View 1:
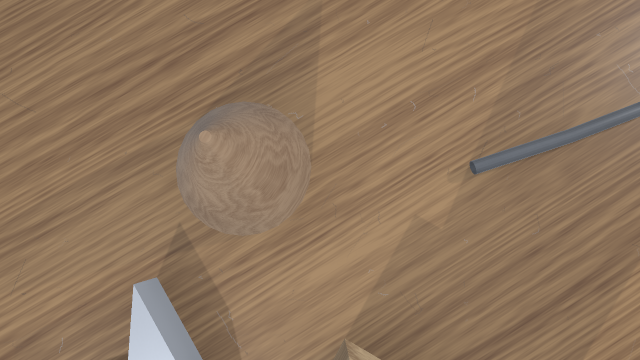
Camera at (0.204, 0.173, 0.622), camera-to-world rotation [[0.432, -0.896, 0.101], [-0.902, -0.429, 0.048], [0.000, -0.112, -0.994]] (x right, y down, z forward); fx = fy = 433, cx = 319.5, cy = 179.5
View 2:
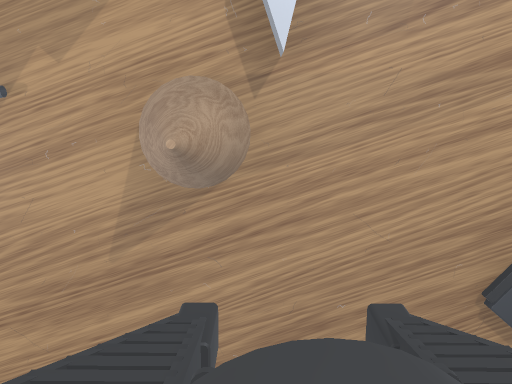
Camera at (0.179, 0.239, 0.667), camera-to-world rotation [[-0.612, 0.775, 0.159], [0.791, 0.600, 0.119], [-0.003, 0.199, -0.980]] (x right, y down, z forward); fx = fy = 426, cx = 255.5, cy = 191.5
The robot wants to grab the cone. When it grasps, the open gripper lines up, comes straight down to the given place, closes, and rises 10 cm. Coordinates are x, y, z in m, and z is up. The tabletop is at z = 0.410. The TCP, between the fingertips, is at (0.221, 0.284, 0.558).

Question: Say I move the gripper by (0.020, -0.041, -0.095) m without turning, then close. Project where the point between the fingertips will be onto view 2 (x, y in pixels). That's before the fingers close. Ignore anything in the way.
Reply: (186, 211)

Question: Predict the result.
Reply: The fingers miss it, and close on air.
